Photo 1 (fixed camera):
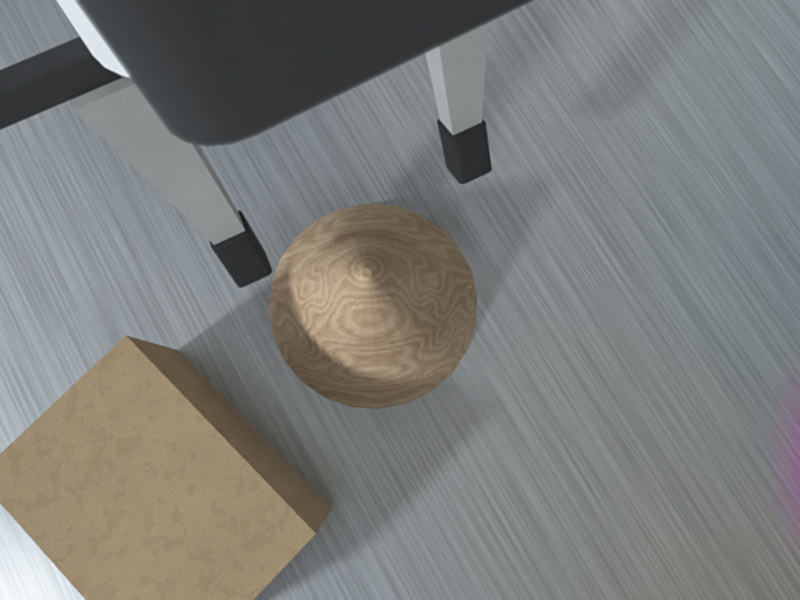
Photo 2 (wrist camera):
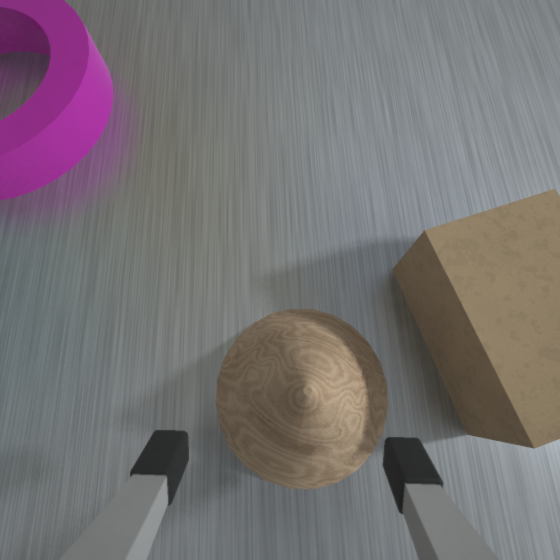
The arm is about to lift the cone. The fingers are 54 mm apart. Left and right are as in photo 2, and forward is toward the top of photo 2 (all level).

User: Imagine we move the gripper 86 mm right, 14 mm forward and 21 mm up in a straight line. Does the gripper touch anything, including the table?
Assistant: No
